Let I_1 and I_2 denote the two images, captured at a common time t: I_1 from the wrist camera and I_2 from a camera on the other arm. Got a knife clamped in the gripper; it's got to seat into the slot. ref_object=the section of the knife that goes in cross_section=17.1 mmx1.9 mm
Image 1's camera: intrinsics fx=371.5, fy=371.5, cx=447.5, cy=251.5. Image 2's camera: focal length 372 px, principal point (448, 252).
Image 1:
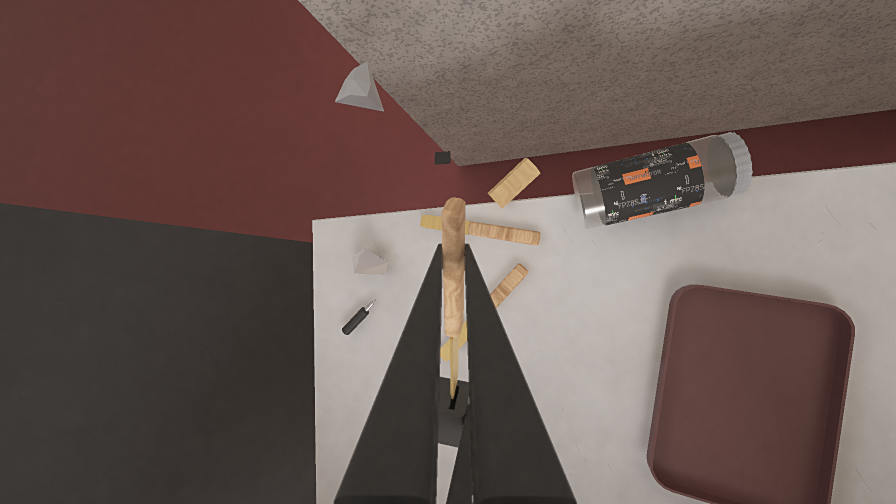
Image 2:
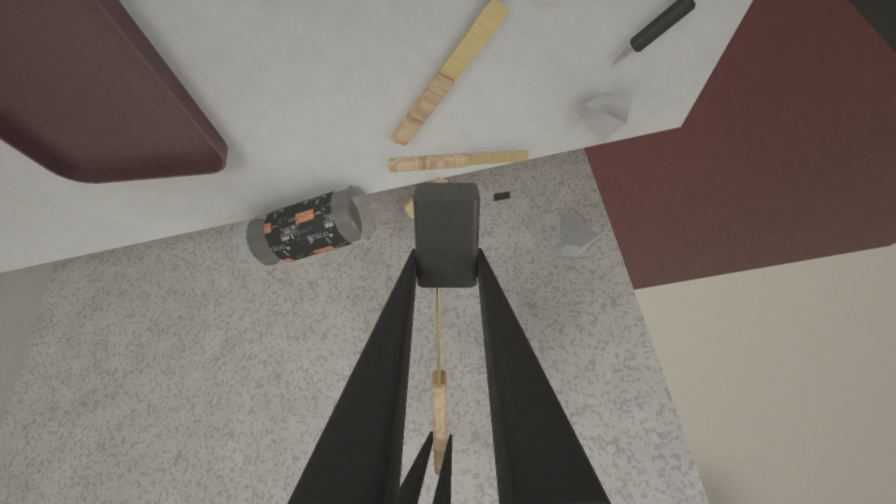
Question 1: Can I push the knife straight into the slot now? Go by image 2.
Yes. It's lined up and straight, so guide it straight in.
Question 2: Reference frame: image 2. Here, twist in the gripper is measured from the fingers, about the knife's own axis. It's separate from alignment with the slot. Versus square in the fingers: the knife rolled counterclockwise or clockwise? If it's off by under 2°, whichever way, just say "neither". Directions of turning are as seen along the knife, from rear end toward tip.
Clockwise
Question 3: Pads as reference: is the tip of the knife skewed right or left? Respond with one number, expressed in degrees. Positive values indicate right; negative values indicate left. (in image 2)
0.0
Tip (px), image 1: (454, 389)
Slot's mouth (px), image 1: (454, 396)
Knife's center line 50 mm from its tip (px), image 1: (454, 345)
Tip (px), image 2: (437, 287)
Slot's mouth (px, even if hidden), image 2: (437, 275)
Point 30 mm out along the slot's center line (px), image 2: (438, 320)
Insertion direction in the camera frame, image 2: [0.00, -0.89, -0.45]
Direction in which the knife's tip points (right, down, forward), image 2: [-0.01, -0.90, -0.45]
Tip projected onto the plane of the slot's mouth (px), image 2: (437, 274)
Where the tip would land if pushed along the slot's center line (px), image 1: (454, 396)
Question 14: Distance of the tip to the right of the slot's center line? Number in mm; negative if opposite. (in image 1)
0.2
